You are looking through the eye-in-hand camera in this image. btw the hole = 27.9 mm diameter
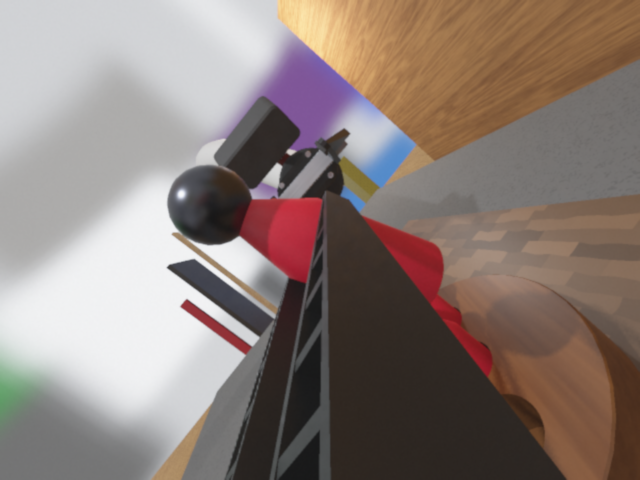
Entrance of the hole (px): (505, 430)
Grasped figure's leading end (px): (418, 278)
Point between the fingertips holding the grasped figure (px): (317, 235)
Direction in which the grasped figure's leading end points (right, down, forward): [0.92, 0.33, 0.21]
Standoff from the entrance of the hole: 64.8 mm
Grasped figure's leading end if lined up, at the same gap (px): (374, 326)
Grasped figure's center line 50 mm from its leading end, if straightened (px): (303, 182)
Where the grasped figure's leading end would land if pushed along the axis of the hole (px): (548, 387)

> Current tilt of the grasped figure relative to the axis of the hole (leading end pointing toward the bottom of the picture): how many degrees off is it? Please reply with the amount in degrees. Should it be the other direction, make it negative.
-19

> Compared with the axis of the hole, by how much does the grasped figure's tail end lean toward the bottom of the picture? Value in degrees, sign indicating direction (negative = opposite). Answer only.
19

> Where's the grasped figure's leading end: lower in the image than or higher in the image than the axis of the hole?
Higher

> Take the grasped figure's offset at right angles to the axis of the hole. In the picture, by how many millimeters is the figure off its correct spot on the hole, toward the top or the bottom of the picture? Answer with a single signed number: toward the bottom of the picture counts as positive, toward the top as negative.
-22.4 mm

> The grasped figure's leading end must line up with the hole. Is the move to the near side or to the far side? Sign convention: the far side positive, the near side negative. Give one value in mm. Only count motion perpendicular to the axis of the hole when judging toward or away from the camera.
2.3

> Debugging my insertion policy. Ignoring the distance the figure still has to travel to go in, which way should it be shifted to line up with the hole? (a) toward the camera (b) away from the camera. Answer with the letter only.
b

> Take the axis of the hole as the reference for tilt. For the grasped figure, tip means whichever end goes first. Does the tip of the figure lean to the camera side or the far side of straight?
It leans to the far side, by 6°.

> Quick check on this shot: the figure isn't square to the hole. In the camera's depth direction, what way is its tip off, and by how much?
Away from the camera, 6°
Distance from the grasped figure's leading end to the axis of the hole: 22.5 mm
